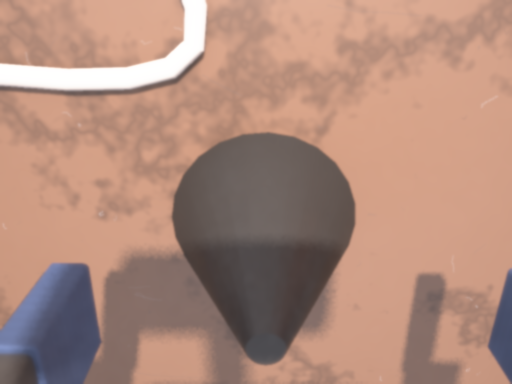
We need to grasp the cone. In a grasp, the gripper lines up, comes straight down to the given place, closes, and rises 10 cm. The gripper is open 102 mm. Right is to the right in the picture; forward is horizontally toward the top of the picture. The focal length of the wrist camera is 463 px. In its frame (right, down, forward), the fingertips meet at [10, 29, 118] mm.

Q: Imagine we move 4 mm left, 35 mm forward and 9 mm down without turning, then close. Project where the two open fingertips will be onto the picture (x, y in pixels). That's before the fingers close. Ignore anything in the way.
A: [71, 161] and [491, 165]

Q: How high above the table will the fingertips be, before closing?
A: 44 mm

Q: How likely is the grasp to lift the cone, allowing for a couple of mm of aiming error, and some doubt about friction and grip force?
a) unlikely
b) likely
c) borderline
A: a
